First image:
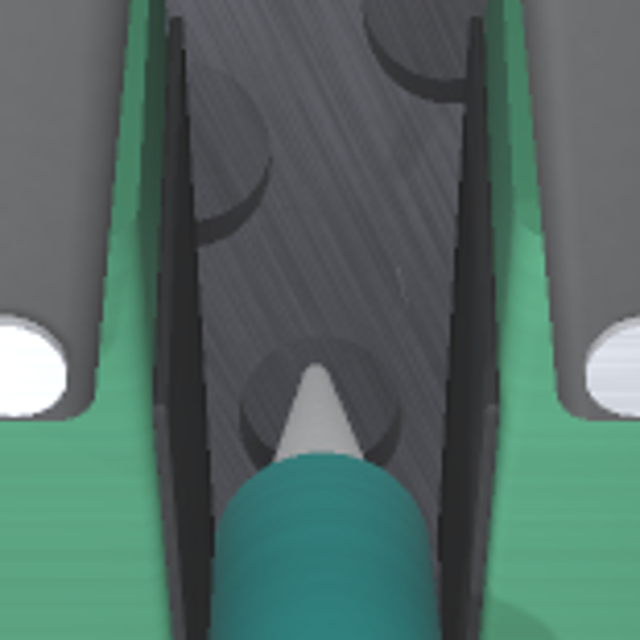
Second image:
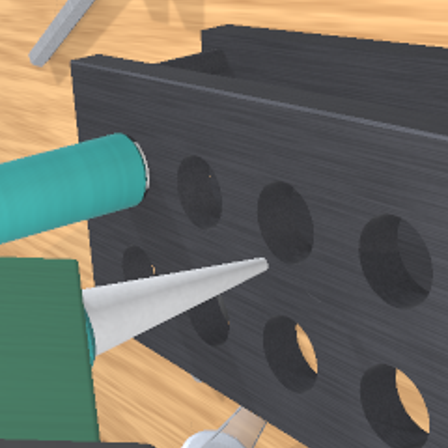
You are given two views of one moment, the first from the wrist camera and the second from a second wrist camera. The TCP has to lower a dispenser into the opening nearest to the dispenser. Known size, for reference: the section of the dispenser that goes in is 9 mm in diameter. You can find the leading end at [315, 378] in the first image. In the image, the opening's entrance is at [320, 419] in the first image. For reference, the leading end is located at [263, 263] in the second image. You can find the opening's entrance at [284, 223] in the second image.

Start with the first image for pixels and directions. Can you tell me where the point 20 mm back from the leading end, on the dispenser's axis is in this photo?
[319, 493]

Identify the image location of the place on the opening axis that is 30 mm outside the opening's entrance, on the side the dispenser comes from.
[319, 595]

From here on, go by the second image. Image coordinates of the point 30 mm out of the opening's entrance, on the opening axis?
[97, 280]

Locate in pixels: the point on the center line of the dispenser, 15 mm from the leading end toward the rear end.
[168, 295]

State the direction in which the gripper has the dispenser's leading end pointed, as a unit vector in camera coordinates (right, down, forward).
[0.91, -0.28, 0.30]

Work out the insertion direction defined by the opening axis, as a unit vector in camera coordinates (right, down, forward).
[0.91, -0.27, 0.31]

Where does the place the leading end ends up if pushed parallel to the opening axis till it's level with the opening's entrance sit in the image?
[310, 248]

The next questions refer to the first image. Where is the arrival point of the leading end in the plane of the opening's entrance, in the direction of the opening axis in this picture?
[316, 339]

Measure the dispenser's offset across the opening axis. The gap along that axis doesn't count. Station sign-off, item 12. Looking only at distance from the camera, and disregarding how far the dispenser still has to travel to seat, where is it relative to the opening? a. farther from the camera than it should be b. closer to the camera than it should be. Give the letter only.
b

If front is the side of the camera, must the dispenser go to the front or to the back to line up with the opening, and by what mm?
To the back, 5.8 mm.

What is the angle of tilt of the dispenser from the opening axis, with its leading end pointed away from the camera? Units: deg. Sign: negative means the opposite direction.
0

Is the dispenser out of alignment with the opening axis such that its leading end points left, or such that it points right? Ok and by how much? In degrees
1° left

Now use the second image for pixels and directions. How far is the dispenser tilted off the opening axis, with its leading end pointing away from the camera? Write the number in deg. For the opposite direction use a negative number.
-1

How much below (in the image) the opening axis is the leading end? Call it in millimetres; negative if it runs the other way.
4.5

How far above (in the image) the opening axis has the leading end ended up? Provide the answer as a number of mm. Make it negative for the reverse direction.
-4.5

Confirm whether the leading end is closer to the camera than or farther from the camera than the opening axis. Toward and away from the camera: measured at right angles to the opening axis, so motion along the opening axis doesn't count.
closer
